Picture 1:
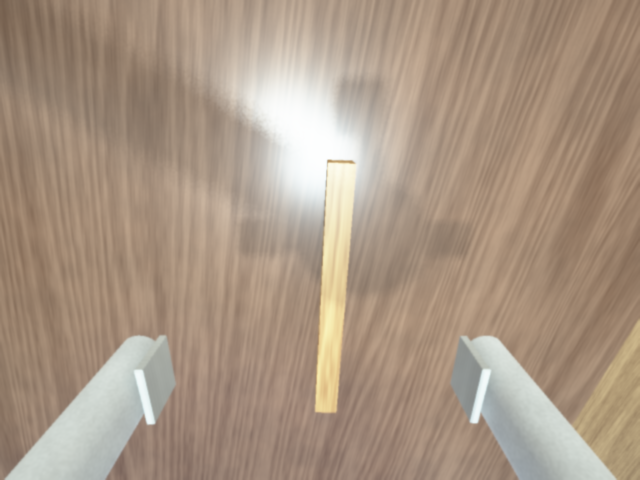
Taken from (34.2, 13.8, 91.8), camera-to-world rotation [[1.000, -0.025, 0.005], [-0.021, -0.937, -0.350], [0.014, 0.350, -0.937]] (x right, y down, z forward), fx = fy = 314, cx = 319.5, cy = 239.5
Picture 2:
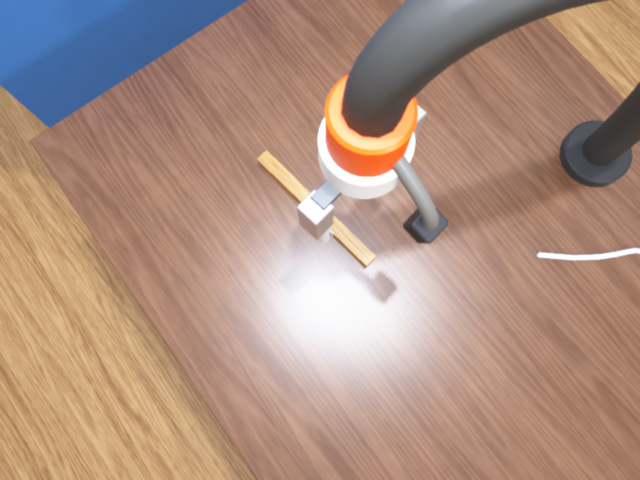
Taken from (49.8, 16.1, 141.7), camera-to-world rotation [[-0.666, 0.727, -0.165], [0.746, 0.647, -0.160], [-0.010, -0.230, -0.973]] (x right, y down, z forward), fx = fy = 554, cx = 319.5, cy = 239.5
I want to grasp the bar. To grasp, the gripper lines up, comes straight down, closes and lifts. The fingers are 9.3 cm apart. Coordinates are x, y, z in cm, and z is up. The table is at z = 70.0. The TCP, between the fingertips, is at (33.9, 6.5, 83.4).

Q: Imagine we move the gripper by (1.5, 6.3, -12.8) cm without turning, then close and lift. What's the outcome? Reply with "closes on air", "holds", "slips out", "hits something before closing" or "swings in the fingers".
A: closes on air

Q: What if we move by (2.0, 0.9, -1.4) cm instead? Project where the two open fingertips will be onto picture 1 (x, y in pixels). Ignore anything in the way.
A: (239, 311) and (496, 311)

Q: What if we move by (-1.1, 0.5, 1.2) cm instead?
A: (113, 375) and (436, 374)

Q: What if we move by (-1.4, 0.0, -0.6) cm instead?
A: (138, 349) and (407, 349)

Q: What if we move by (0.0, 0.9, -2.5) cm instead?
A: (195, 295) and (430, 296)

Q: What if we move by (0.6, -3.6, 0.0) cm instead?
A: (206, 438) and (457, 436)

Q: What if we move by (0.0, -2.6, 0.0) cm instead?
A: (185, 418) and (445, 417)

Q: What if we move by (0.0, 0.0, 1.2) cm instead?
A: (153, 390) and (471, 389)
